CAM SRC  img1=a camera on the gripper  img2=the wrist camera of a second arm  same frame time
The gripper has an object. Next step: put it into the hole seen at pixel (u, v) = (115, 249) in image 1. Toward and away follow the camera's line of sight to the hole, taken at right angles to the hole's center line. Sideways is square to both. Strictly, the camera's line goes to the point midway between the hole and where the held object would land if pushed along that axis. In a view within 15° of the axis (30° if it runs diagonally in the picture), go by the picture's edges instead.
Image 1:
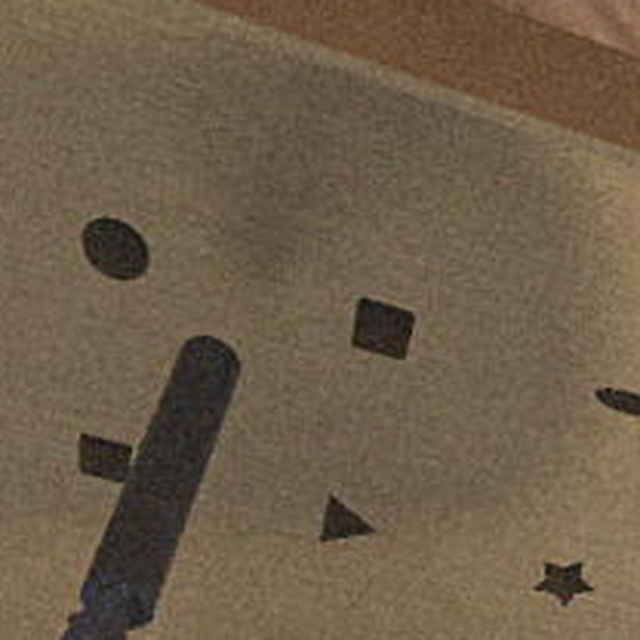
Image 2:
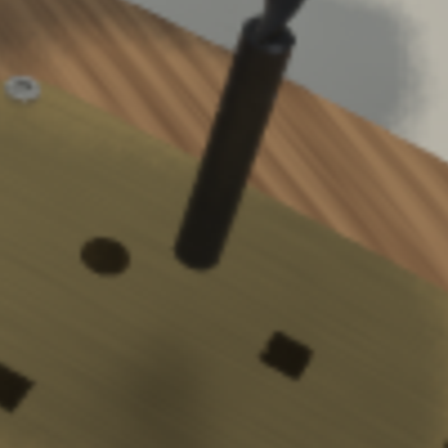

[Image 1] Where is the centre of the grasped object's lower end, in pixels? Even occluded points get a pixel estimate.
(211, 359)

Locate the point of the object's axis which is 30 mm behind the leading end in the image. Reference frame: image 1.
(134, 559)

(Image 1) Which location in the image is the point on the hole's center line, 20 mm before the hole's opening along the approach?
(58, 362)

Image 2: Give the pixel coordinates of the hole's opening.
(105, 256)

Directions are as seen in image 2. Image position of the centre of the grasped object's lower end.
(196, 255)

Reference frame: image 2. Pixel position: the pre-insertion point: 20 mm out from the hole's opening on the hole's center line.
(135, 146)

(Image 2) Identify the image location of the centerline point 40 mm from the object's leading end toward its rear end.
(278, 1)

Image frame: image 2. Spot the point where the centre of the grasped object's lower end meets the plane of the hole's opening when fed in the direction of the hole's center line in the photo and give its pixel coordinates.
(177, 309)

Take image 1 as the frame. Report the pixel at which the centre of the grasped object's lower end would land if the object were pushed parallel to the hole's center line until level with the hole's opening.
(233, 303)

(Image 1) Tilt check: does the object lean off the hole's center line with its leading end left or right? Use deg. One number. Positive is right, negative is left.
0

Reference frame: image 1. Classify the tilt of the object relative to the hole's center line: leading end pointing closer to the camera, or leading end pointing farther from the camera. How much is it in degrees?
0 deg

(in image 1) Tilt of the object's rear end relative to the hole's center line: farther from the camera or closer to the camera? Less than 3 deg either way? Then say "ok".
ok
